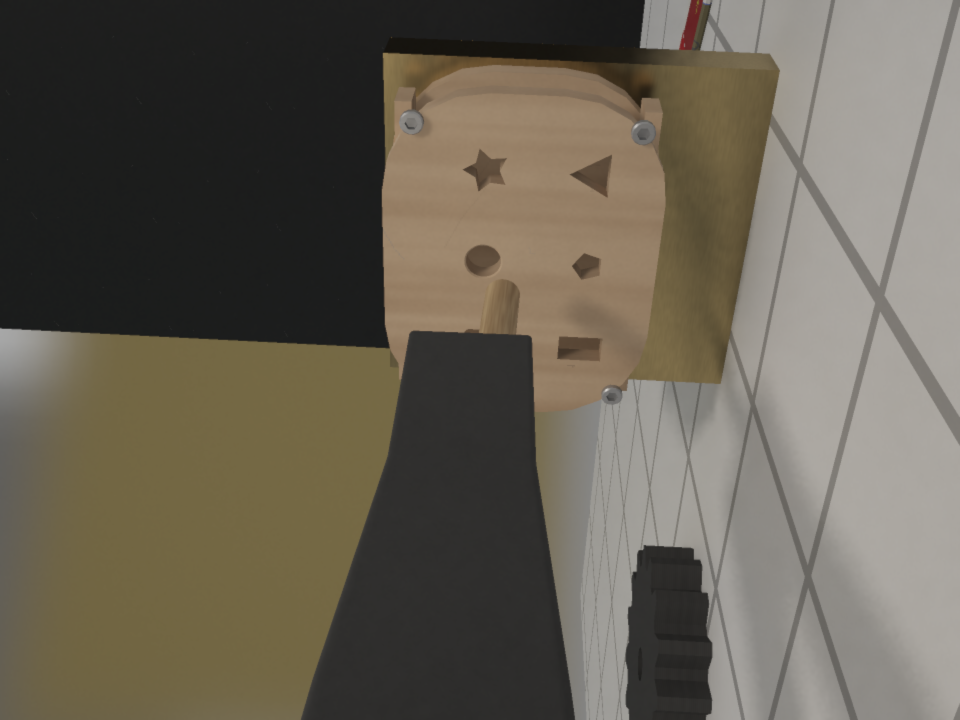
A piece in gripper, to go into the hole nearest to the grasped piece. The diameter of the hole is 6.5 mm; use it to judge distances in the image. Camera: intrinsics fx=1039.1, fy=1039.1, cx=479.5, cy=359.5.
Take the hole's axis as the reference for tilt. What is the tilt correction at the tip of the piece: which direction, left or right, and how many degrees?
Left, 2°
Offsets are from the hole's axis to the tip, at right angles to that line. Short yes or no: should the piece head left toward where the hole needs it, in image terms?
Yes
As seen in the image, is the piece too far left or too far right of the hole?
Too far right
